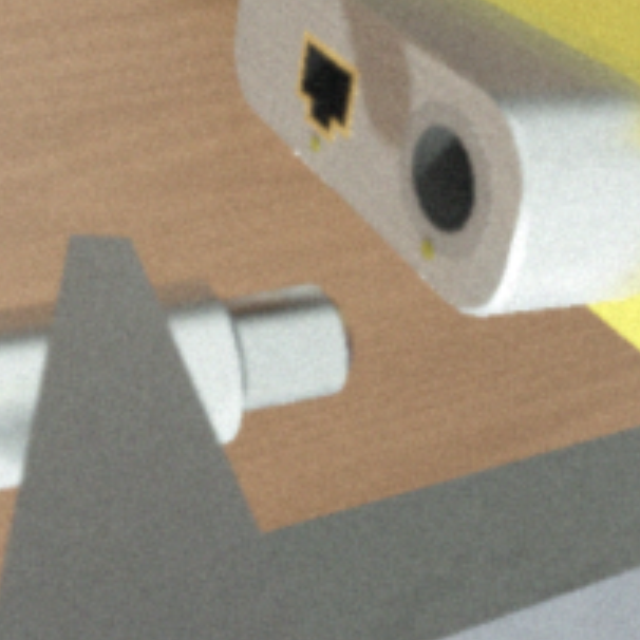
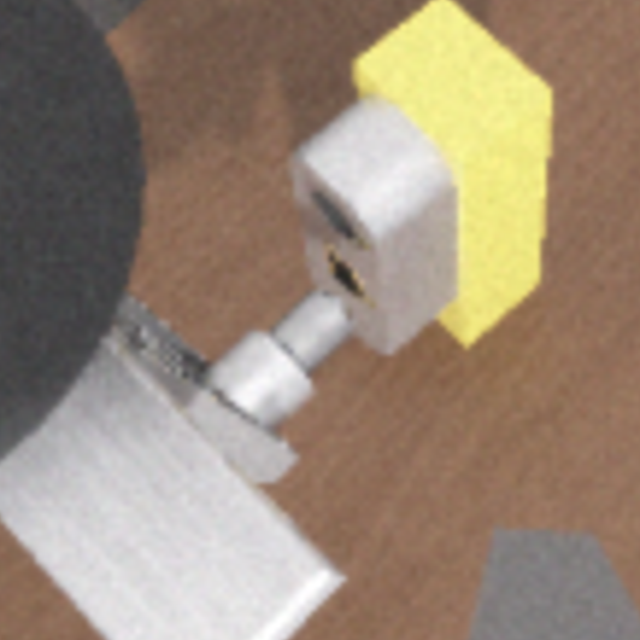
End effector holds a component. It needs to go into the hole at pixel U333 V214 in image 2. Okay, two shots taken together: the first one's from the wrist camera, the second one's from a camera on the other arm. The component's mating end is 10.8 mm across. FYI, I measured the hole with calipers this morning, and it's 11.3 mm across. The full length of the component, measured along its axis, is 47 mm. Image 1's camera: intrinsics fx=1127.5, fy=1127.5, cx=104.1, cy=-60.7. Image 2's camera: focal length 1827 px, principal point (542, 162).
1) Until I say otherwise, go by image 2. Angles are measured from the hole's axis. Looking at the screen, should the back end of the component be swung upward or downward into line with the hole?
upward

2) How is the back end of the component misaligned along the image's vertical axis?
Tilted down

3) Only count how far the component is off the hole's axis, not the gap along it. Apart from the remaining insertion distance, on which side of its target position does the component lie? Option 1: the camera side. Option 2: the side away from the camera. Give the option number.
1

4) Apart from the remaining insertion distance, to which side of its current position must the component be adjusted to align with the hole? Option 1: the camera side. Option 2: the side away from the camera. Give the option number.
2

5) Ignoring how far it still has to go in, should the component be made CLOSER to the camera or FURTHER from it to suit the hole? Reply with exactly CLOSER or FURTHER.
FURTHER

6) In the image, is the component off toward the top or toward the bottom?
Bottom
